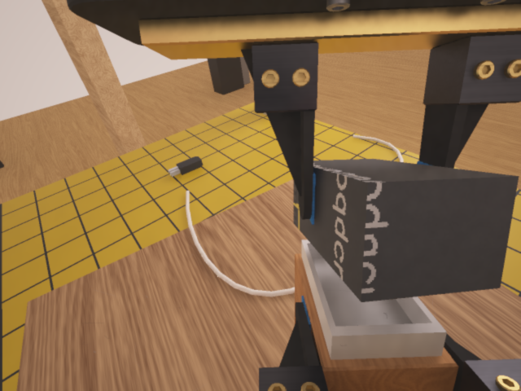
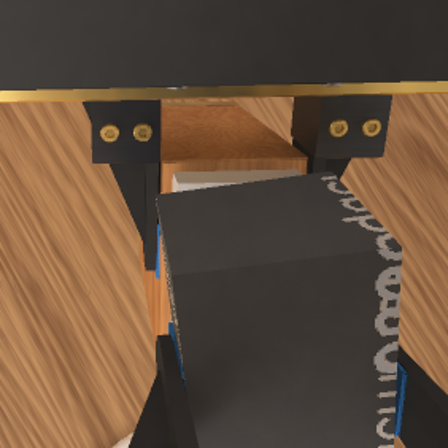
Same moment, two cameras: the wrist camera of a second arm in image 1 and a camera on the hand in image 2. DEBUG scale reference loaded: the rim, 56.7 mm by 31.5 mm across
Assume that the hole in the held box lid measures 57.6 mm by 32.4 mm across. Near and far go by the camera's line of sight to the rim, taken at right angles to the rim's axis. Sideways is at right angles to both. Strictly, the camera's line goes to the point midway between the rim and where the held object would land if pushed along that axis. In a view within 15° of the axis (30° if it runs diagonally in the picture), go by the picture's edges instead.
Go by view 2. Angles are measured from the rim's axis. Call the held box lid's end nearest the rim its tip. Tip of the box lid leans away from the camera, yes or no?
No

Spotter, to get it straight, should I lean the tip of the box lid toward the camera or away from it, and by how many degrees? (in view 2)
Away from the camera, 6°

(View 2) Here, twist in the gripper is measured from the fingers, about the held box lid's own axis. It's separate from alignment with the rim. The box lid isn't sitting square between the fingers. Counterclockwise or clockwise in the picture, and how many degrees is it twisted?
Counterclockwise, 8°

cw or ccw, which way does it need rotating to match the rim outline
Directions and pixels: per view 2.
cw

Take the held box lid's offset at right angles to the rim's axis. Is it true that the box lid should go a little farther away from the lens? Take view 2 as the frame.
Yes

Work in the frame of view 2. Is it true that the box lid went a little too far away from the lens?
No

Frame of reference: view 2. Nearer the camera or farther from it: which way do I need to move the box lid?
Farther from it.

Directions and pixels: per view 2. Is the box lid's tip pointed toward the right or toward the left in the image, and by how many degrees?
Toward the right, 4°
